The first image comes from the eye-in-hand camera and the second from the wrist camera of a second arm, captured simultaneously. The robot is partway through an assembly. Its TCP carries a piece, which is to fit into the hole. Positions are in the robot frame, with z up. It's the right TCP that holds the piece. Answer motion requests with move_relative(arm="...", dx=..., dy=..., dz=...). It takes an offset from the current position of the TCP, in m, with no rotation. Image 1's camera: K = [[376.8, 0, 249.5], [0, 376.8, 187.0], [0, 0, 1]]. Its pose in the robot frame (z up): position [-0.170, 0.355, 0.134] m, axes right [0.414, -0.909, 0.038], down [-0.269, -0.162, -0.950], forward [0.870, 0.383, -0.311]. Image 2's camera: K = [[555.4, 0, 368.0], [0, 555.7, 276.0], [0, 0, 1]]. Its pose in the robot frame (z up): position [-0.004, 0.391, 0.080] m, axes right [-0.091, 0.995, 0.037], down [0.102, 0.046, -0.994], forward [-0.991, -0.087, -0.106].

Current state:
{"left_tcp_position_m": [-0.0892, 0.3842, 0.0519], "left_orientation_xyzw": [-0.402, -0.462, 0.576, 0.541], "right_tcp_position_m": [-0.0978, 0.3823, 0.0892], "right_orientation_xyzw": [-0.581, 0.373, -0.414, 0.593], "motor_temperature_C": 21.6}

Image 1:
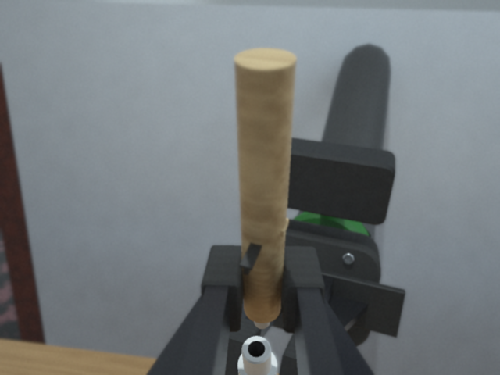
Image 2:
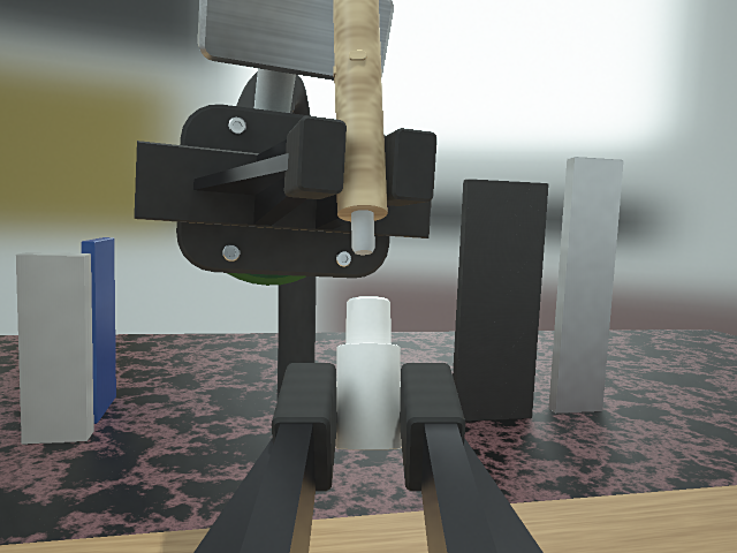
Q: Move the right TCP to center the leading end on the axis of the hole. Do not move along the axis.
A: move_relative(arm="right", dx=-0.0025, dy=0.0006, dz=-0.0009)

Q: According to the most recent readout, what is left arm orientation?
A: [-0.402, -0.462, 0.576, 0.541]

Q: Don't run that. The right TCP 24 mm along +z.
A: move_relative(arm="right", dx=0.0000, dy=0.0000, dz=0.0240)
